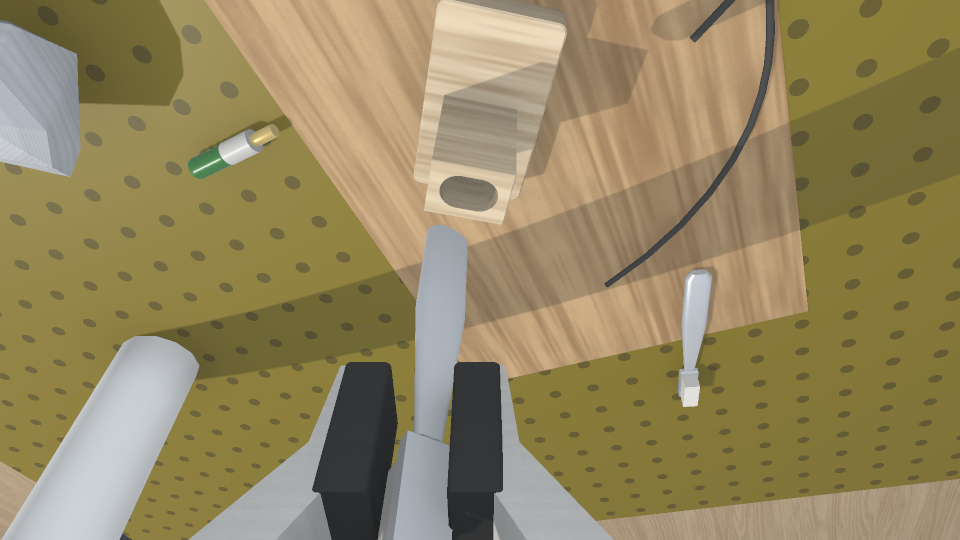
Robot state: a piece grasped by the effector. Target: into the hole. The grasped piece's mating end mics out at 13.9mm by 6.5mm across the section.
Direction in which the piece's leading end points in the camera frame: [0.00, -0.56, 0.83]
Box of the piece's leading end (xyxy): [435, 224, 460, 240]
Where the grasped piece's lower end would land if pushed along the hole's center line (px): (455,179)
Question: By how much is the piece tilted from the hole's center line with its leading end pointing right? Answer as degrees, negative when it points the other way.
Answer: -1
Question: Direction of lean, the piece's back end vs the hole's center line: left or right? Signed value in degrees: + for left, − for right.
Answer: -1
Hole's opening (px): (468,194)
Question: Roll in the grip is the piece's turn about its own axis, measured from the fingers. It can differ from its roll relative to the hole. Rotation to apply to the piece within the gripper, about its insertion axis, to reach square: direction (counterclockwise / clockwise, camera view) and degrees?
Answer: counterclockwise, 29°
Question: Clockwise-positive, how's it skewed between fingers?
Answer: +29°
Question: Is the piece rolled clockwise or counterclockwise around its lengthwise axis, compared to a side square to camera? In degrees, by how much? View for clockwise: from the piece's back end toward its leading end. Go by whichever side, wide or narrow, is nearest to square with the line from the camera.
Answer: 23 degrees clockwise
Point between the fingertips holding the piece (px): (425,394)
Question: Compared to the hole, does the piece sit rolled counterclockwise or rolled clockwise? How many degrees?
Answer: 18 degrees clockwise
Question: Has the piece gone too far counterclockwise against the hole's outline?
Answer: No
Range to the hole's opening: 22.4 cm
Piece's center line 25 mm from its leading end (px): (443,276)
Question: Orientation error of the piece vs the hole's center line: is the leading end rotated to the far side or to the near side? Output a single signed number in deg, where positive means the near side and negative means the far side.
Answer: -9
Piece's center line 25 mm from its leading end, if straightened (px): (440,286)
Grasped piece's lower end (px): (448,232)
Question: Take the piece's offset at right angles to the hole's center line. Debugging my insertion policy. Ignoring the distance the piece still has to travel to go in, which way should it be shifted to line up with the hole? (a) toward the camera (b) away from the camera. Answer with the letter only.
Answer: b
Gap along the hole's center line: 30 mm
